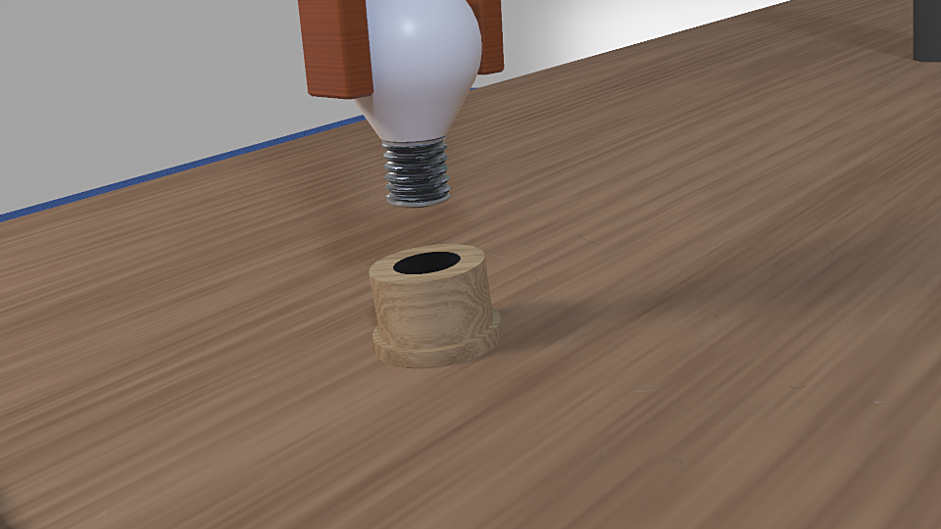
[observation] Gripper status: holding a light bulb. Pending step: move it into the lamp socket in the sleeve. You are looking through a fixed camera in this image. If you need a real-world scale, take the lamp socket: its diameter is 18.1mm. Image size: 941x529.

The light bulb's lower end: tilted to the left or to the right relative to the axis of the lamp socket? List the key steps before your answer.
Lower end at (418, 200)
30 mm back along its center line: (409, 83)
If it were straight, that would be at (401, 84)
The difference has a component of 8.8 px to the right
At about 4.02 px/mm, that's 8.8 / 4.02 = 2.2 mm
Its upper end leans asin(2.2 / 30) = 4° that way, so its lower end points to the left
Answer: left

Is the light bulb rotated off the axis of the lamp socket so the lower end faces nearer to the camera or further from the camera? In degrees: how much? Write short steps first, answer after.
Lower end at (418, 200)
30 mm back along its center line: (409, 83)
If it were straight, that would be at (401, 84)
The difference has a component of 0.0 px further from the camera
At about 0.5 px/mm, that's 0.0 / 0.5 = 0.0 mm
Its upper end leans asin(0.0 / 30) = 0° that way
Answer: 0 degrees
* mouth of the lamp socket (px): (426, 262)
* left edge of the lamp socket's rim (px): (393, 267)
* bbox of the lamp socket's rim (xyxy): [393, 251, 460, 274]
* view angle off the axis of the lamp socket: 72 degrees
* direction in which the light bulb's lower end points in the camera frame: [0.06, 0.95, 0.31]
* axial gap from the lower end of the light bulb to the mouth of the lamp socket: 17.1 mm
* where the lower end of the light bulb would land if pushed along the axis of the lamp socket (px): (428, 262)
